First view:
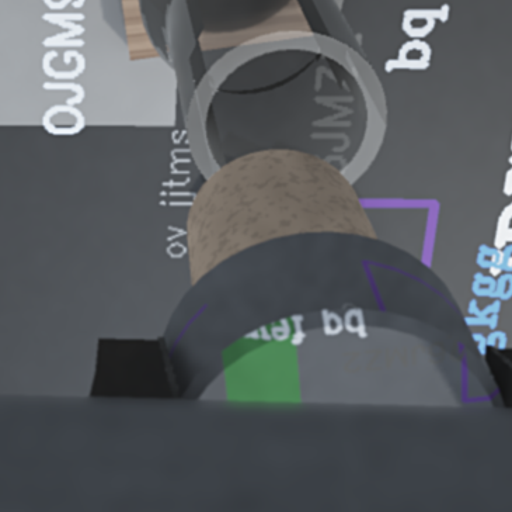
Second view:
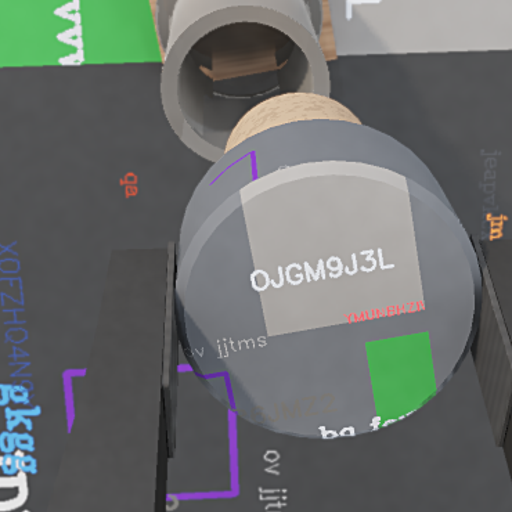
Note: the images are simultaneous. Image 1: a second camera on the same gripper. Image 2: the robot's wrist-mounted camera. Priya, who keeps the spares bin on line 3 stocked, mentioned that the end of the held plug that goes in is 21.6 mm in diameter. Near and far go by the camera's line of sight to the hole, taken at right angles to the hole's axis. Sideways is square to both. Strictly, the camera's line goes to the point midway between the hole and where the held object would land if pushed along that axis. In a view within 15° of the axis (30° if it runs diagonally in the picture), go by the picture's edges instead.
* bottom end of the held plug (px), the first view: (273, 226)
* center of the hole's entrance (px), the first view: (286, 123)
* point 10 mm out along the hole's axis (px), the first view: (297, 155)
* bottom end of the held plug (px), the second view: (298, 164)
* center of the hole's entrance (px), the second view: (245, 88)
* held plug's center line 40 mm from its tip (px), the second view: (329, 308)
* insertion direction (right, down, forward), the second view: [-0.04, -0.31, 0.95]
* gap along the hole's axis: 32 mm
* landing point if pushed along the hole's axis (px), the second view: (284, 95)
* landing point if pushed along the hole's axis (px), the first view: (241, 114)
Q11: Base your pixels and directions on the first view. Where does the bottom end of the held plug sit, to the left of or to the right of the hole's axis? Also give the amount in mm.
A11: left, 5 mm
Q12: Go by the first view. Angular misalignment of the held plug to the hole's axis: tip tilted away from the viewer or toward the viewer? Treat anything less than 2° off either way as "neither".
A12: neither
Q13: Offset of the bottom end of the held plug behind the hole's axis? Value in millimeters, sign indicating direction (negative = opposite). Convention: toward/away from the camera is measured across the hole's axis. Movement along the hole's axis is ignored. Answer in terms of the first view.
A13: -4
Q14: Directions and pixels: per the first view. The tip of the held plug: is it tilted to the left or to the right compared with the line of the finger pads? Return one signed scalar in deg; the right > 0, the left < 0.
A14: 0
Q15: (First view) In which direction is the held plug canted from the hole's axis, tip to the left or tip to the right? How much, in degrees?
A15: 0°
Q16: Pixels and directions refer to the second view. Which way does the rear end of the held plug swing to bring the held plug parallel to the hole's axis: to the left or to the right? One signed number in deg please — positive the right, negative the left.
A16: 0
